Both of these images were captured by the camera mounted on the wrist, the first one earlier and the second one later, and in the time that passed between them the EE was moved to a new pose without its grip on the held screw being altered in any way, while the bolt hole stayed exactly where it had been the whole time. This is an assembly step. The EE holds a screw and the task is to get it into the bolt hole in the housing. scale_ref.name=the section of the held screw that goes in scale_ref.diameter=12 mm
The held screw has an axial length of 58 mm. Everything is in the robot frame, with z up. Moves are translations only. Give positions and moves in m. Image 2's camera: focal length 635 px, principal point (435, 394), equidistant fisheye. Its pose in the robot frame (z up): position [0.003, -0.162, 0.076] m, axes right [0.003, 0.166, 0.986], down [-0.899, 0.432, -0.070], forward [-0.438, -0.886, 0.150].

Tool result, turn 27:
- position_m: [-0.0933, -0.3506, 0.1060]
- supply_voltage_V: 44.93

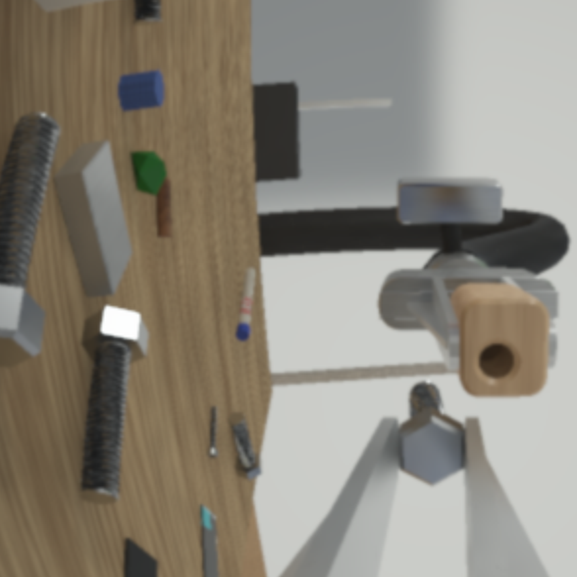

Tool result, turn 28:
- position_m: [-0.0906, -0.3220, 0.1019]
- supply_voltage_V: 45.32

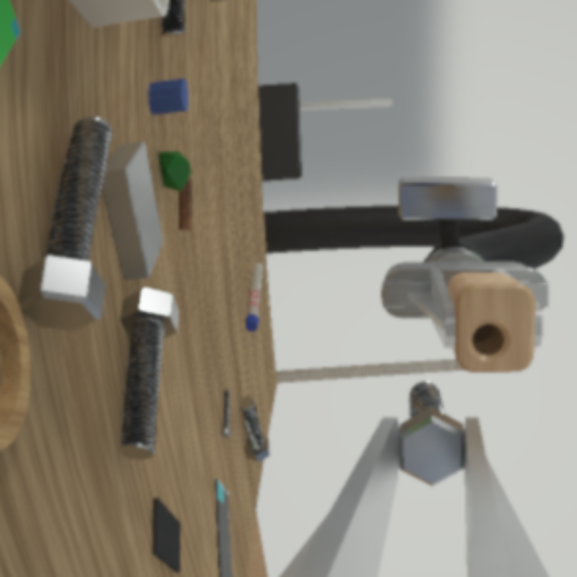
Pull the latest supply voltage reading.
45.32 V
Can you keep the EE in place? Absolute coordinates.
[-0.0906, -0.3220, 0.1019]
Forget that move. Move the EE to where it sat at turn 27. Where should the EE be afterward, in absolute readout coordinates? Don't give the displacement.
[-0.0933, -0.3506, 0.1060]
